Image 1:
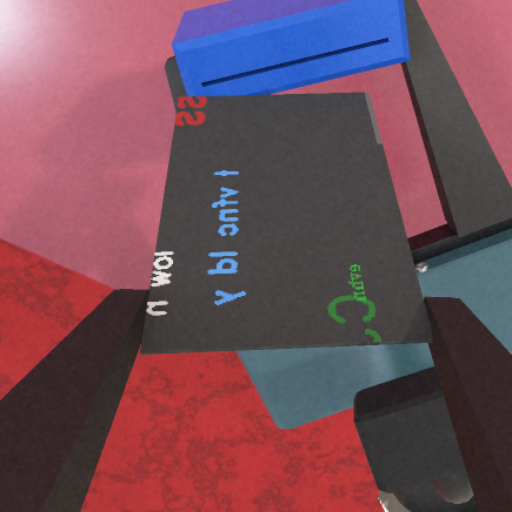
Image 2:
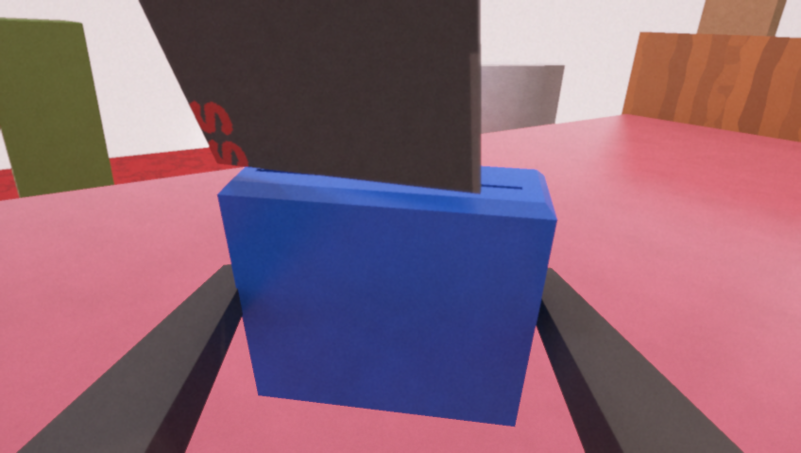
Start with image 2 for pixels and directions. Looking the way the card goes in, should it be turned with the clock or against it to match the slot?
Against it
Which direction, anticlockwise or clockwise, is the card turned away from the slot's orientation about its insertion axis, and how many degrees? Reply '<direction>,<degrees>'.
clockwise,11
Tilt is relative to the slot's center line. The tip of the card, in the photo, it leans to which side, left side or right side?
right
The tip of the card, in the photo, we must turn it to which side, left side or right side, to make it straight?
left
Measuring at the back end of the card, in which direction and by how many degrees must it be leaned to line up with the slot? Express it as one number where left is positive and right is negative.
-9°
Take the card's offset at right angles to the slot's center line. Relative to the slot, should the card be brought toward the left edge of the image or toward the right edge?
It should be brought toward the right edge.
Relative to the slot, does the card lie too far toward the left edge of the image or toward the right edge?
It lies too far toward the left edge.
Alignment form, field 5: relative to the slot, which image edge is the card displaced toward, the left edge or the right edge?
Left edge
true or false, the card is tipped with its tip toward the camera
false
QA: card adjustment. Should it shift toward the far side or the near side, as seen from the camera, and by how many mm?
Far side, 5.1 mm
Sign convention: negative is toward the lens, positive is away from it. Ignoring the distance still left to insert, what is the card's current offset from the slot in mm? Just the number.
-5.1
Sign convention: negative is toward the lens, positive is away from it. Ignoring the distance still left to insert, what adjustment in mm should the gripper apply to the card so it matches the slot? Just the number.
5.1
